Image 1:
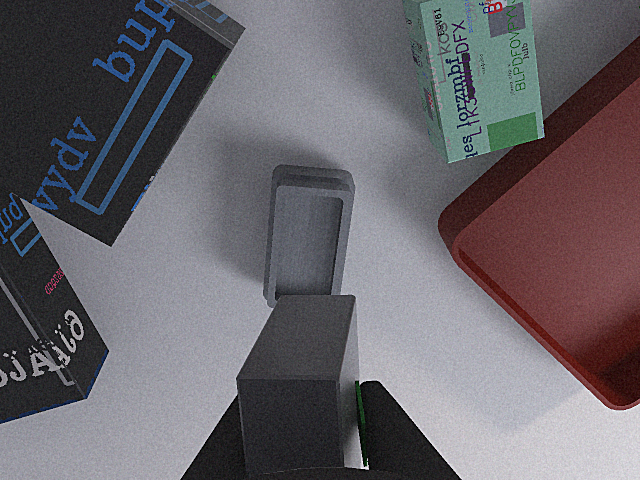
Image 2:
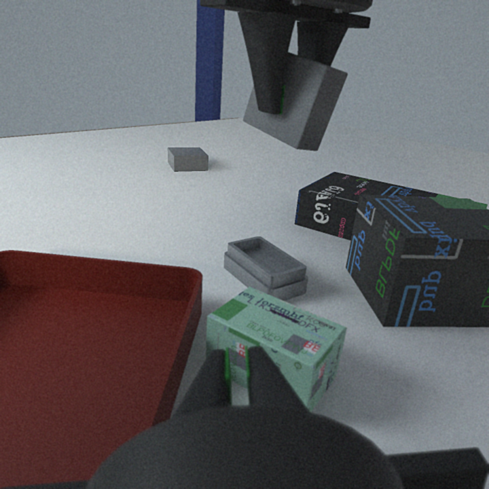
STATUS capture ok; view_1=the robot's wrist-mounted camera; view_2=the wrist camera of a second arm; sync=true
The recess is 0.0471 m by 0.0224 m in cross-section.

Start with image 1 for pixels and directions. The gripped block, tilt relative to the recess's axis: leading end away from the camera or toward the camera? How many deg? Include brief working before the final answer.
Leading end at (322, 372)
30 mm back along its center line: (304, 440)
If it were straight, that would be at (328, 459)
The difference has a component of 17.7 px toward the camera
At about 3.44 px/mm, that's 17.7 / 3.44 = 5.1 mm
Its tail end leans asin(5.1 / 30) = 10° that way, so its leading end points away from the camera
Final answer: away, 10 deg
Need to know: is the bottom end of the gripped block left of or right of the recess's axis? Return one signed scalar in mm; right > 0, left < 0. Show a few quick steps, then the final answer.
Leading end at (322, 372), recess at (307, 252)
Gap along the axis ≈ 77.9 mm
Pushed straight in, it lands at (312, 244)
Its miss has a component of 5.6 px right
Scale that way ≈ 2.59 px/mm
Offset = 5.6 / 2.59 = 2.2 mm
Final answer: 2.2
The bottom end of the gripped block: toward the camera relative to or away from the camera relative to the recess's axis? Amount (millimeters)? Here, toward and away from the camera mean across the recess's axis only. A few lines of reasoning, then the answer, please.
Image 1: leading end at (322, 372), recess at (307, 252)
Image 2: leading end at (279, 135), recess at (265, 254)
Let g be the gap along the axis, d the offset away from image 1's camera, and s the offset to the right in image 1
s ≈ 2.2 mm
In image 1 it looks 32.1 mm out along the axis: 0.45 g + 0.89 d - 0.01 s = 32.1
In image 2 it looks 68.2 mm out along the axis: 0.9 g + 0.3 d - 0.33 s = 68.2
Solving: g = 77.6 mm, d = -3.2 mm
Final answer: toward, 3.2 mm
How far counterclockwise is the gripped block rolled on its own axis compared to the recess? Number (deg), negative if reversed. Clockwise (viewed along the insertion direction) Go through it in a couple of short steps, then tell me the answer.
Across its leading end, its midline runs from (288, 372) to (357, 372)
Matched to the recess, that would run from (288, 366) to (356, 378)
So it's rolled about 10° counterclockwise
Final answer: 10
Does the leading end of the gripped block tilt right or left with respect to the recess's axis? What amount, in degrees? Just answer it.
right, 10 deg
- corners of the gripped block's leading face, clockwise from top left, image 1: (281, 296), (353, 296), (360, 444), (293, 442)
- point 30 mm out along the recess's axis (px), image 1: (309, 291)
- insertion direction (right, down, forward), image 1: [-0.04, -0.43, 0.90]
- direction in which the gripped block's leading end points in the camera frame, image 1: [0.13, -0.27, 0.95]
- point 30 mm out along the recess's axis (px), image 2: (269, 211)
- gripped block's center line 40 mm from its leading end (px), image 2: (304, 63)
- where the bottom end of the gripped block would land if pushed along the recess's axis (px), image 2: (266, 257)
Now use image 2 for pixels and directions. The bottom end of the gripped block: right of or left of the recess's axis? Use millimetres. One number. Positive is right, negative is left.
0.8
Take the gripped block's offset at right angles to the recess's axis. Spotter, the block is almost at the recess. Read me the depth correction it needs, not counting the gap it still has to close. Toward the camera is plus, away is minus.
-3.7 mm
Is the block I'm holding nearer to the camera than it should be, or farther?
It's nearer than it should be.
